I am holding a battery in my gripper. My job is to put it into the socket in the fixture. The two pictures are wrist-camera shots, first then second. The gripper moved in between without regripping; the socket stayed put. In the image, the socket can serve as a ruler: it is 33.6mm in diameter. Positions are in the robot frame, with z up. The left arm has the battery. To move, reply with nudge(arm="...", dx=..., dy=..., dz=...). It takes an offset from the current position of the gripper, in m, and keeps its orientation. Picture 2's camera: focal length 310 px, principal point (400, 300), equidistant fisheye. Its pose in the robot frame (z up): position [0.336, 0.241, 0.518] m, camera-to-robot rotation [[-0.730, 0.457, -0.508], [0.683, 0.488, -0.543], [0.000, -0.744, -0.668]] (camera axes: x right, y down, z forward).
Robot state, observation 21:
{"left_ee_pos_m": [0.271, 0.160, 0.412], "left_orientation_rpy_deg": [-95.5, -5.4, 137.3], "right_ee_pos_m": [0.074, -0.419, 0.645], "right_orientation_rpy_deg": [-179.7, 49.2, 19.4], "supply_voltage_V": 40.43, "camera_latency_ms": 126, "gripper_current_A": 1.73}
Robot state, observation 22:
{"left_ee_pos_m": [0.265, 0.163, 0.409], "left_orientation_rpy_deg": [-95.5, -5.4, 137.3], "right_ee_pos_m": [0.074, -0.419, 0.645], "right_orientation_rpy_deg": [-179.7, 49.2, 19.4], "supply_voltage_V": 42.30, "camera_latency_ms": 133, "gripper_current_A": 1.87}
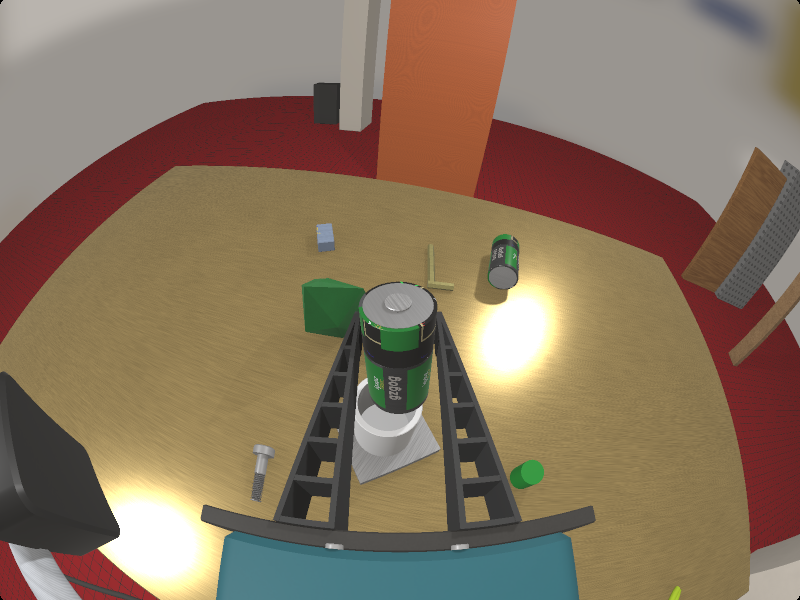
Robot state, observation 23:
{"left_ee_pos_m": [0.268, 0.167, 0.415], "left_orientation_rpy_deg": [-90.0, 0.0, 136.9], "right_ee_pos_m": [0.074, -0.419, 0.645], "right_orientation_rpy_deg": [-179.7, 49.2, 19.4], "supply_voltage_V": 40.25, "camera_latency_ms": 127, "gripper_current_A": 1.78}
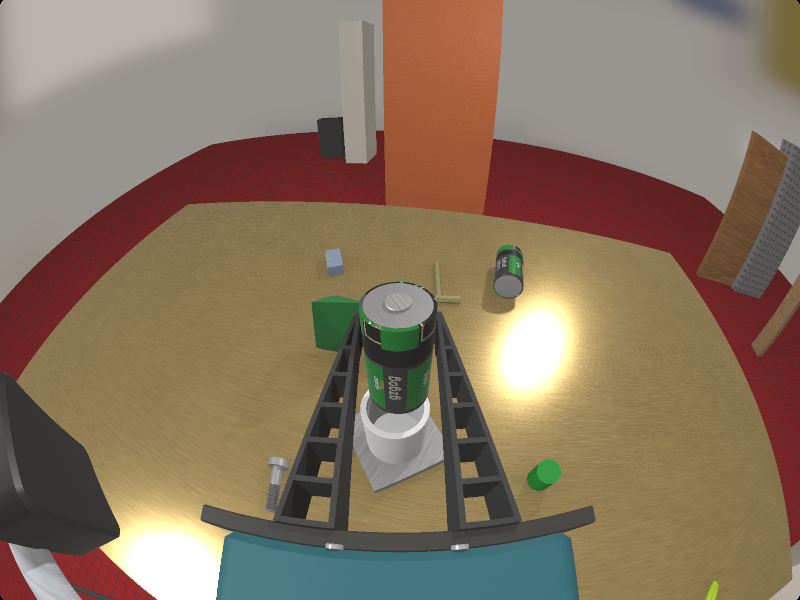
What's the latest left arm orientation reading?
[-90.0, 0.0, 136.9]
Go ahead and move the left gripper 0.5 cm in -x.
nudge(arm="left", dx=-0.005, dy=0.000, dz=0.000)
